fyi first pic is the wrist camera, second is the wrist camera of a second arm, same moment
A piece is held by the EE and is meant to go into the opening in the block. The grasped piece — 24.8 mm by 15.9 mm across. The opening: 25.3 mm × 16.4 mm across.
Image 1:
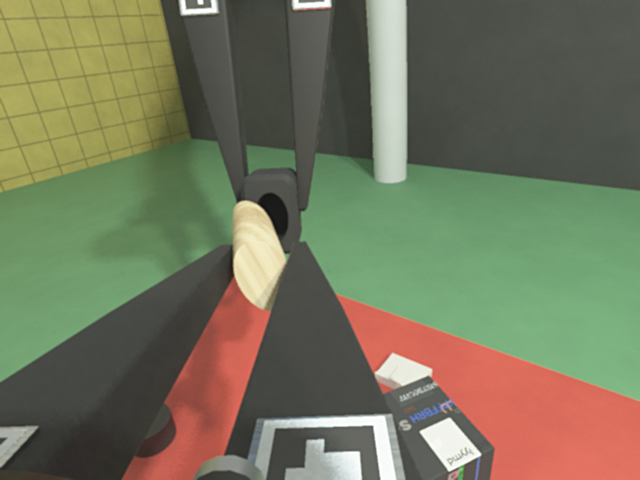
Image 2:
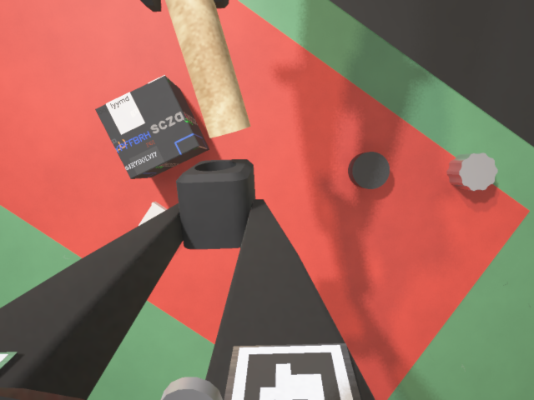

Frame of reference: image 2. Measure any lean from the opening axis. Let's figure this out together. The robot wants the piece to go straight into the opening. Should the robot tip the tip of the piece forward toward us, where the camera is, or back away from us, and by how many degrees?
Back away from us, 2 degrees.
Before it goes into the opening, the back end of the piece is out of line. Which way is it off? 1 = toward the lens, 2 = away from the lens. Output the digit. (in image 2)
2
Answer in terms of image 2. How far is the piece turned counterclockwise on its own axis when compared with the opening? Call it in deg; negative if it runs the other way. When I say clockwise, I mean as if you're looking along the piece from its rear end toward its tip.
23
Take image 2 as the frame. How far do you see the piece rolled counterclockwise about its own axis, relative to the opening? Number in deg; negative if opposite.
23
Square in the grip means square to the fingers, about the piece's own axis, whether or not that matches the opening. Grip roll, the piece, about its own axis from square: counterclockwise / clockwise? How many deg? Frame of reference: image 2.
Counterclockwise, 23°
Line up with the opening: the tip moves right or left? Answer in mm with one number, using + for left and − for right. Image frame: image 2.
6.5
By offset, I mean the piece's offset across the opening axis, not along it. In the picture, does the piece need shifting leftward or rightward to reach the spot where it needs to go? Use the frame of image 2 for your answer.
It needs shifting leftward.
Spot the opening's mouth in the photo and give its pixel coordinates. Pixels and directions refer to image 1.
(271, 218)
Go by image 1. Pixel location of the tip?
(253, 226)
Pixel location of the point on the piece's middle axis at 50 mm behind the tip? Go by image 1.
(261, 261)
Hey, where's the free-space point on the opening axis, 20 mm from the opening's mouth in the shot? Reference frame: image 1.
(265, 229)
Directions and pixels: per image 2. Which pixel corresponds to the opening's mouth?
(216, 165)
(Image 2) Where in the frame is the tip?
(229, 132)
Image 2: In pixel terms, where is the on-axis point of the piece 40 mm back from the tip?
(196, 24)
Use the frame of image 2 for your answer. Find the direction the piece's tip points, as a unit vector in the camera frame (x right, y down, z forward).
[0.27, 0.93, 0.24]
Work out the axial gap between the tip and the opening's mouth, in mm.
13.0 mm
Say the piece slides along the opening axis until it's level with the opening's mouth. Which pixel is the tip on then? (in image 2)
(232, 164)
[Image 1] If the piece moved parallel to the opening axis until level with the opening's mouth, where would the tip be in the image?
(258, 219)
